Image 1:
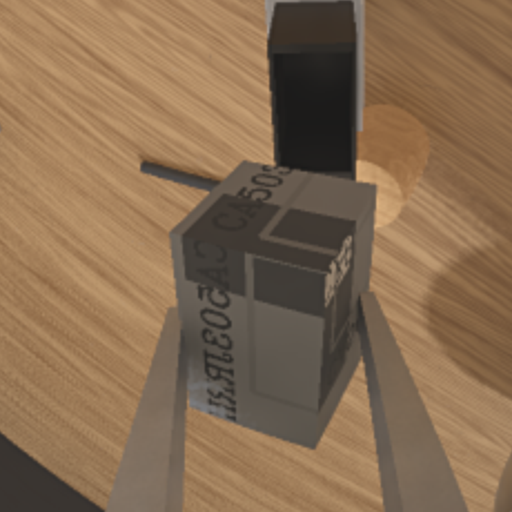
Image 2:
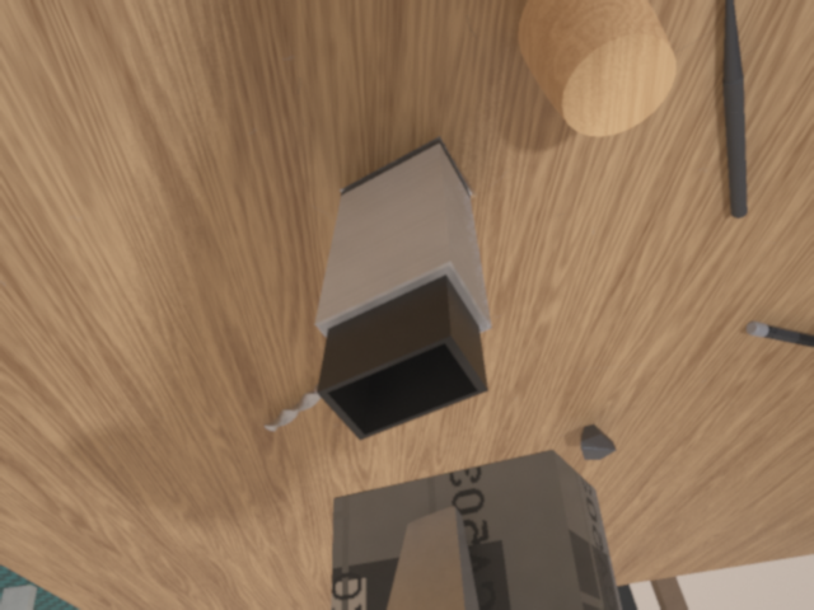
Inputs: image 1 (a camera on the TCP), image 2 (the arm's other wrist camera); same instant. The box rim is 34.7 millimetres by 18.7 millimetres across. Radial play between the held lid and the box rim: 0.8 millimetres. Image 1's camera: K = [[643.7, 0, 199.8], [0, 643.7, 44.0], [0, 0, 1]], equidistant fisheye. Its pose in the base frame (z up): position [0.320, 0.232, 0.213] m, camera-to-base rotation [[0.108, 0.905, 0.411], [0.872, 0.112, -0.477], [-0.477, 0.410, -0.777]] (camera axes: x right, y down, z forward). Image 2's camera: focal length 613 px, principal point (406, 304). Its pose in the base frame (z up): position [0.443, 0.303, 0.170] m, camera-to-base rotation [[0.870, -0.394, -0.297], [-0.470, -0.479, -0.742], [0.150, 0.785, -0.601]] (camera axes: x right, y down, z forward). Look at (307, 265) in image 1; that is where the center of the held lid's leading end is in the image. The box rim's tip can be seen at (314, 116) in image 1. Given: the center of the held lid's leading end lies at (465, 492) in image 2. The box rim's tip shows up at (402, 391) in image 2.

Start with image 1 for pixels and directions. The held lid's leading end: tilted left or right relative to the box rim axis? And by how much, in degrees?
right, 19°
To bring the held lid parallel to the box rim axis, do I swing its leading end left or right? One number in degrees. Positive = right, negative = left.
-19
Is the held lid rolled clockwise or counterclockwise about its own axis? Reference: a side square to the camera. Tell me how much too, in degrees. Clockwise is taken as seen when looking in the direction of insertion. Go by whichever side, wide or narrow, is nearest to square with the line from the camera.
counterclockwise, 25°
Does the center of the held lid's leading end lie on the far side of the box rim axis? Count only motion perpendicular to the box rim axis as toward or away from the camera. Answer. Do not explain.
yes
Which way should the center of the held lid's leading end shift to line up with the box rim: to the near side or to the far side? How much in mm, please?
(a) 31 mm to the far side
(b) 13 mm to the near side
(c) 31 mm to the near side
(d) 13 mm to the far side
b
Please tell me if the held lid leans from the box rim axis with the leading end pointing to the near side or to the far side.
far side
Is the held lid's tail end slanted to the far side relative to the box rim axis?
no
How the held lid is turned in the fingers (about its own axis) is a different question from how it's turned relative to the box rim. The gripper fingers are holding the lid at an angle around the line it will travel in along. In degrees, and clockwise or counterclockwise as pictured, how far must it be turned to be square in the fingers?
3 degrees, counterclockwise
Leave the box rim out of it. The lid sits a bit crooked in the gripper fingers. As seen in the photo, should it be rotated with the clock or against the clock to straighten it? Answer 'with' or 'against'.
against
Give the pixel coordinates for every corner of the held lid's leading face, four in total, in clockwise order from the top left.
(243, 159), (377, 183), (362, 356), (250, 326)
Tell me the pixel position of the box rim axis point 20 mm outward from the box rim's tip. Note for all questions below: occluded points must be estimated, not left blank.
(311, 170)
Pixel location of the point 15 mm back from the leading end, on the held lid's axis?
(274, 314)
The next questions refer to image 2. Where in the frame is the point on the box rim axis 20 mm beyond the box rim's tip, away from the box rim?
(401, 461)
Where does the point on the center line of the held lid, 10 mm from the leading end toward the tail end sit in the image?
(471, 550)
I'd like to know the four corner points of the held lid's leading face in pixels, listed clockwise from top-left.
(333, 497), (553, 448), (595, 487), (401, 525)
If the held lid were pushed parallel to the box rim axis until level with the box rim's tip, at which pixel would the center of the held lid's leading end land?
(455, 372)
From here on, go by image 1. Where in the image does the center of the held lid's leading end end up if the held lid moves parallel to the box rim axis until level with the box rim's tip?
(313, 166)
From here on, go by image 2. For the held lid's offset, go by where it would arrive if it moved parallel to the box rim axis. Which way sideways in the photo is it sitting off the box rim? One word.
right
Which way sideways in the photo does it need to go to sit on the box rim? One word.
left
